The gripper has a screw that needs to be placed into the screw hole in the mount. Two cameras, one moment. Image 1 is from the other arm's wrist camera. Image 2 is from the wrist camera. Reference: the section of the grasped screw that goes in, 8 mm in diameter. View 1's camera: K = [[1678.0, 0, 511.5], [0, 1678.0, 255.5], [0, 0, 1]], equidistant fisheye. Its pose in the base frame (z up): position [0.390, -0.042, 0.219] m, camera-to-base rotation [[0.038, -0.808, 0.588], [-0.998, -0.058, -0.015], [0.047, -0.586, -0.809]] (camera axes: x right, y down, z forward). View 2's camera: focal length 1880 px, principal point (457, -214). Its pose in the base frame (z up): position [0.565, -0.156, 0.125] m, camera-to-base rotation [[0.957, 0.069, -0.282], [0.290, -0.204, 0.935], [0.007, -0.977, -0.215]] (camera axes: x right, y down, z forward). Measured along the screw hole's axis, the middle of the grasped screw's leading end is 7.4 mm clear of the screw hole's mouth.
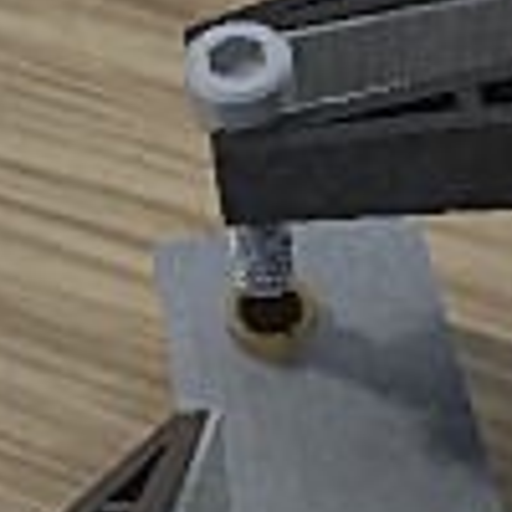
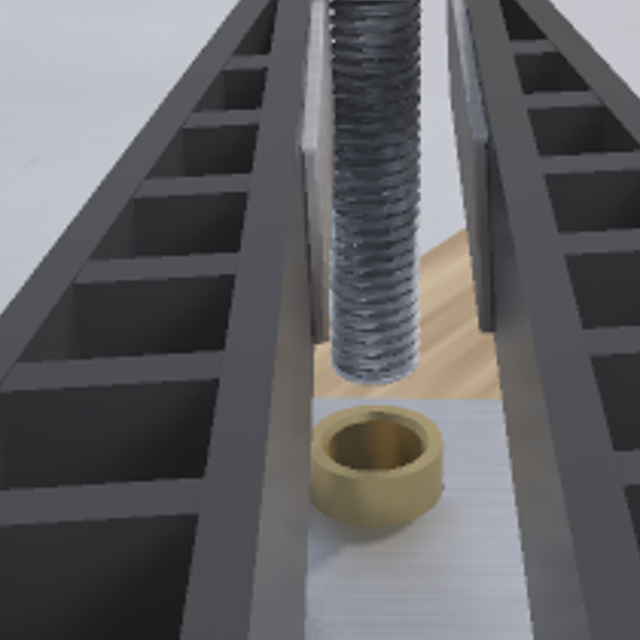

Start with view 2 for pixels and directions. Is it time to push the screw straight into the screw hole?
Yes. It's lined up and straight, so guide it straight in.
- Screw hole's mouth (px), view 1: (270, 306)
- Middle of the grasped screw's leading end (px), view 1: (265, 275)
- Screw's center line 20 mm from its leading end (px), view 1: (252, 179)
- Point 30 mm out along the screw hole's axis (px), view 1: (253, 166)
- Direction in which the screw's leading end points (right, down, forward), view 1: [-0.04, 0.59, 0.81]
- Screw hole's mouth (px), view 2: (375, 440)
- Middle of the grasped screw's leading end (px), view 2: (374, 364)
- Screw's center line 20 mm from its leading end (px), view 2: (375, 152)
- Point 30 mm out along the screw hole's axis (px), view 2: (374, 124)
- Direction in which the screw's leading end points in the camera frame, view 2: [-0.01, 0.98, 0.21]
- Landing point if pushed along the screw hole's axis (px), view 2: (375, 440)
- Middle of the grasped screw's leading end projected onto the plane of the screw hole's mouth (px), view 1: (269, 306)
